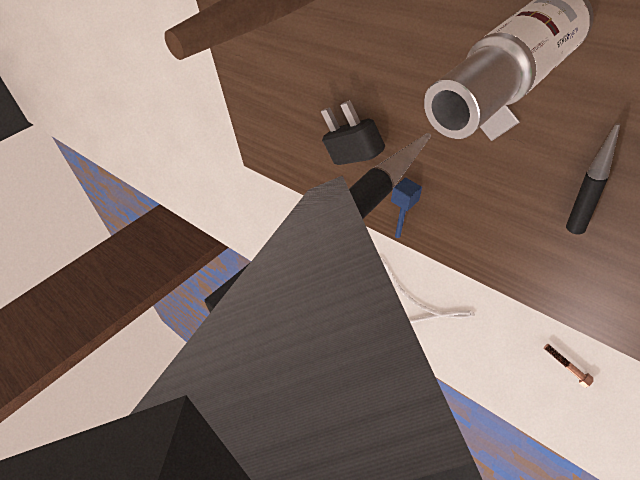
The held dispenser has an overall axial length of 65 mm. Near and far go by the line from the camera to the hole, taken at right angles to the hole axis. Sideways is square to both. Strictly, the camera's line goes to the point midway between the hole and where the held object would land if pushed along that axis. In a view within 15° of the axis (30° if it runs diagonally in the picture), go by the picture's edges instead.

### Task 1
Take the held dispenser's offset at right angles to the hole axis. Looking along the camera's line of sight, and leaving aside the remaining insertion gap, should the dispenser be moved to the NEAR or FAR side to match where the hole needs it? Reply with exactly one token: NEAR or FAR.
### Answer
NEAR

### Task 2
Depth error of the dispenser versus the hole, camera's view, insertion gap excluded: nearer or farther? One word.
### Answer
farther

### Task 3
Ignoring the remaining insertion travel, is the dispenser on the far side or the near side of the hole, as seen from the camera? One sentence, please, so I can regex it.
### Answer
It is on the far side.

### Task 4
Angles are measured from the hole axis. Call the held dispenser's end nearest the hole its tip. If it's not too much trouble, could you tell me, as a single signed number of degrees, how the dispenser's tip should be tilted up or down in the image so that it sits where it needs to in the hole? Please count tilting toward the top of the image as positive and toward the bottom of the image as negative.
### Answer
-2.5°

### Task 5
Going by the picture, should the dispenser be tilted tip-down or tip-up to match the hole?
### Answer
tip-down

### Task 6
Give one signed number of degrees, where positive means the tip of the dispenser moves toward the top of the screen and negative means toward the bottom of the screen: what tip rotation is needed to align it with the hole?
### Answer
-2.5

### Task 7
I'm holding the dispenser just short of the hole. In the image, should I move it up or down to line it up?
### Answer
up
